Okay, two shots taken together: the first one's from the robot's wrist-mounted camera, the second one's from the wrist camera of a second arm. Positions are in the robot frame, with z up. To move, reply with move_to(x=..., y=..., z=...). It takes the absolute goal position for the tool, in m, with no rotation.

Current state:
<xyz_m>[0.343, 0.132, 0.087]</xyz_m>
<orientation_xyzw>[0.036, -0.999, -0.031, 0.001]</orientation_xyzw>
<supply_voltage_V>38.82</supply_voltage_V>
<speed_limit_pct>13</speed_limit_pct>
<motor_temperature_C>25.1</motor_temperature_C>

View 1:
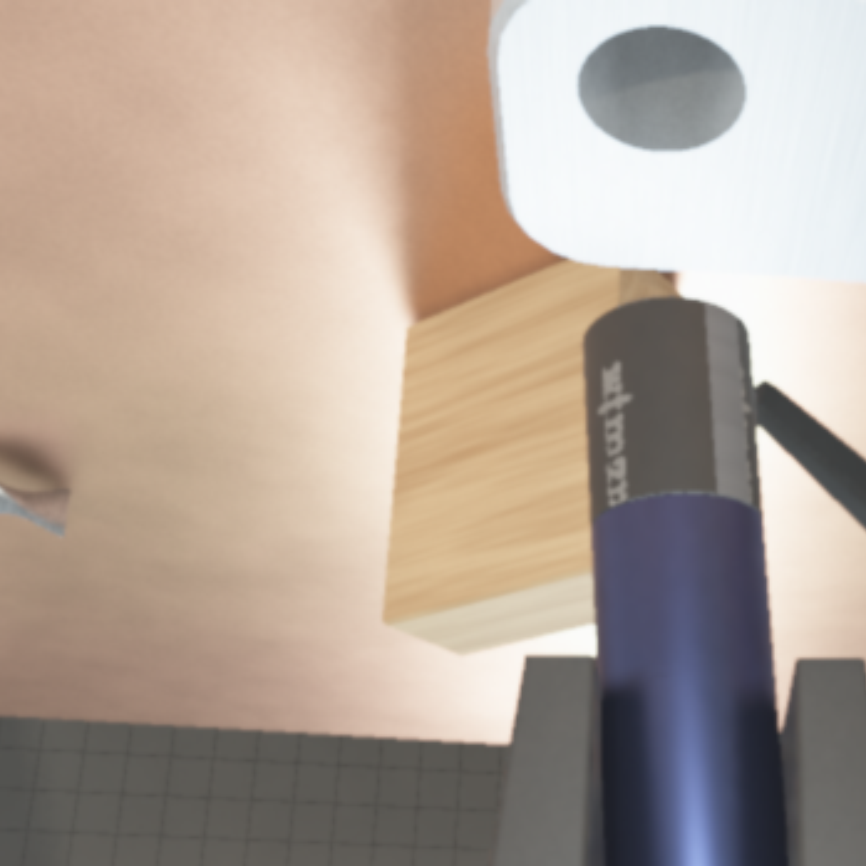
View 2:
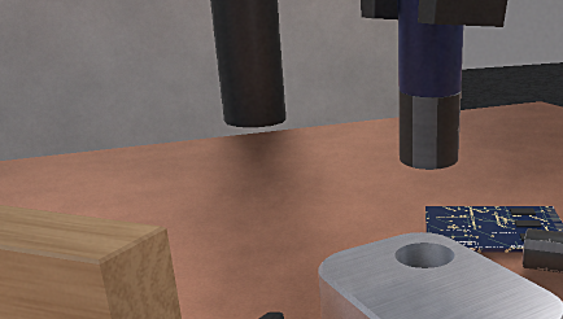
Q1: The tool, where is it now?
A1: [0.343, 0.132, 0.087]

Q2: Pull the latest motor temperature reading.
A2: 25.1 C

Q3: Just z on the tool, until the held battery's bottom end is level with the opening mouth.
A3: move_to(x=0.343, y=0.132, z=0.061)
